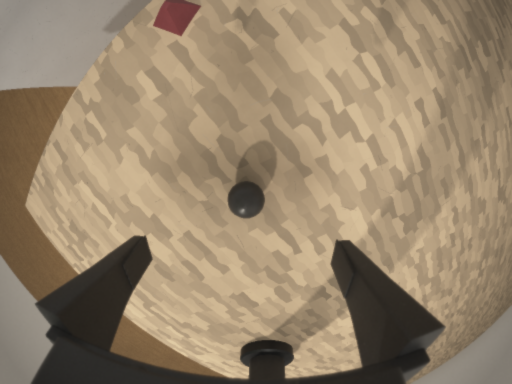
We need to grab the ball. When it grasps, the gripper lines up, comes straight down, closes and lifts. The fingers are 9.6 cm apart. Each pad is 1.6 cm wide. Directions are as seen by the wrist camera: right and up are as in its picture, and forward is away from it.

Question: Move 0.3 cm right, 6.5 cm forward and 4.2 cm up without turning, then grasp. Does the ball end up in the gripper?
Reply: No.
